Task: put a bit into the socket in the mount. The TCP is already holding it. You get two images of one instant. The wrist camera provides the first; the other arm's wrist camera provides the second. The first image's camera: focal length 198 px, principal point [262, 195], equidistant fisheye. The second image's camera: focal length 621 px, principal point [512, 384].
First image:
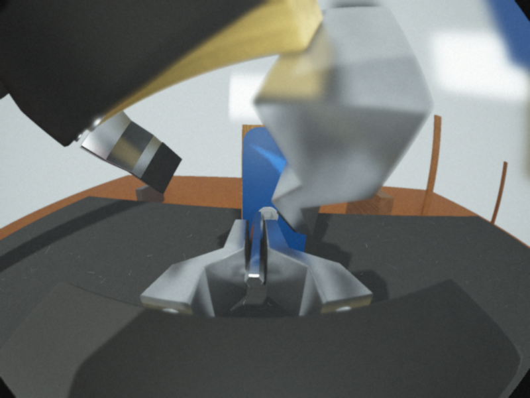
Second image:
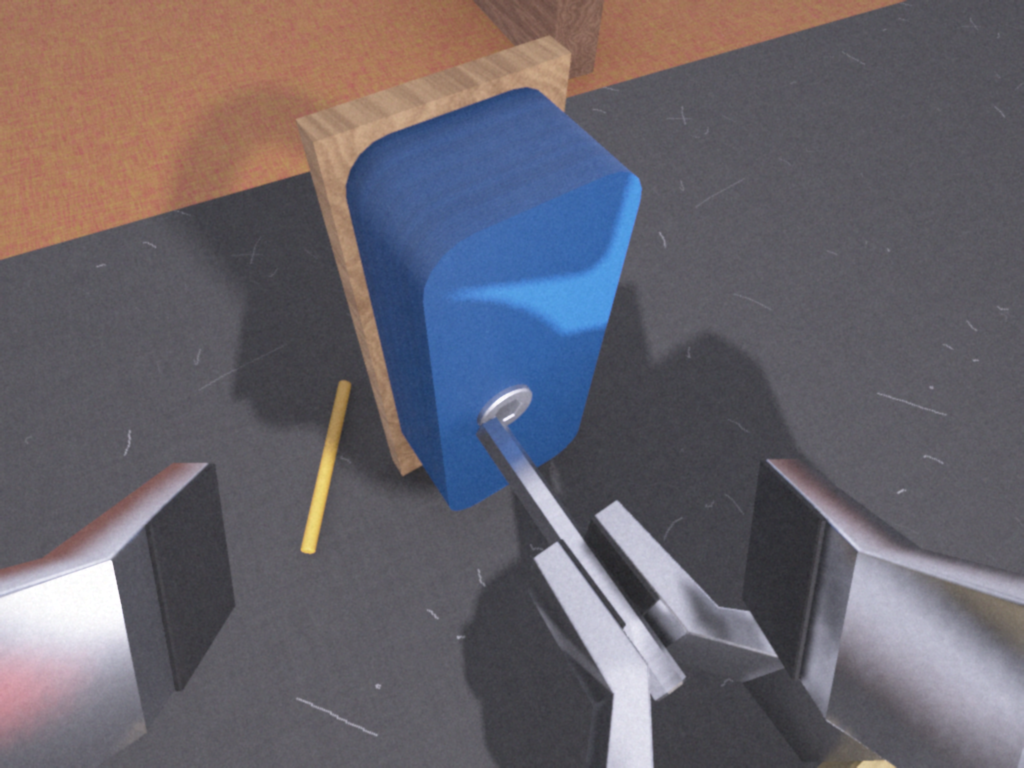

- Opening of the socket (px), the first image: [267, 217]
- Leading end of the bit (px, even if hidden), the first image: [258, 215]
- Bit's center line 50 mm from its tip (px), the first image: [255, 266]
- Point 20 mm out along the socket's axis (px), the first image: [269, 232]
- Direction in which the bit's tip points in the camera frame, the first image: [0.01, -0.29, 0.96]
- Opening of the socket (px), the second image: [507, 411]
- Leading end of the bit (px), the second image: [488, 425]
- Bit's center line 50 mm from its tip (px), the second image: [638, 641]
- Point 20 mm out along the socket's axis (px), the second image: [562, 484]
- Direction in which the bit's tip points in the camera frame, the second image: [-0.54, -0.72, 0.44]
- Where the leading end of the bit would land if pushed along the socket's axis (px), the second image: [485, 421]
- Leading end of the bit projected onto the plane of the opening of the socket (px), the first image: [258, 215]

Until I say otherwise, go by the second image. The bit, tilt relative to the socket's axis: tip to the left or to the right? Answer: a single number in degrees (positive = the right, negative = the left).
1.1

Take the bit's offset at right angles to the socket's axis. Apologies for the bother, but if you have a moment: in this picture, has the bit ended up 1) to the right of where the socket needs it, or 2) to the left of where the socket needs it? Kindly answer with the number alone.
2

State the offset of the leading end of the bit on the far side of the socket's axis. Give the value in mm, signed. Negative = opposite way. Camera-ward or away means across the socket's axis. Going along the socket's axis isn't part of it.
-3
